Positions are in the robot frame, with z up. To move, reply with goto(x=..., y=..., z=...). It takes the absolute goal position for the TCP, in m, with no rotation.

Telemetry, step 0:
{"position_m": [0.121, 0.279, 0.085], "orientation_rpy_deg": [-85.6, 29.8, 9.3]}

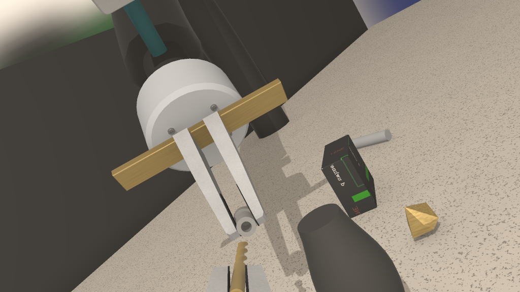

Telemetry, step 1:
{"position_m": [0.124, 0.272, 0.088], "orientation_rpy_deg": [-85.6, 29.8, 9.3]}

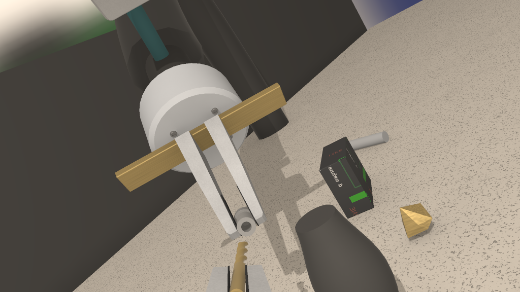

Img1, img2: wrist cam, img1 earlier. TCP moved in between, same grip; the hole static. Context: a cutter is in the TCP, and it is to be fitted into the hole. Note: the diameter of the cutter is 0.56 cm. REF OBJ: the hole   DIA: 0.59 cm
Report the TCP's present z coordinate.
0.088
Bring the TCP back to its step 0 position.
goto(x=0.121, y=0.279, z=0.085)
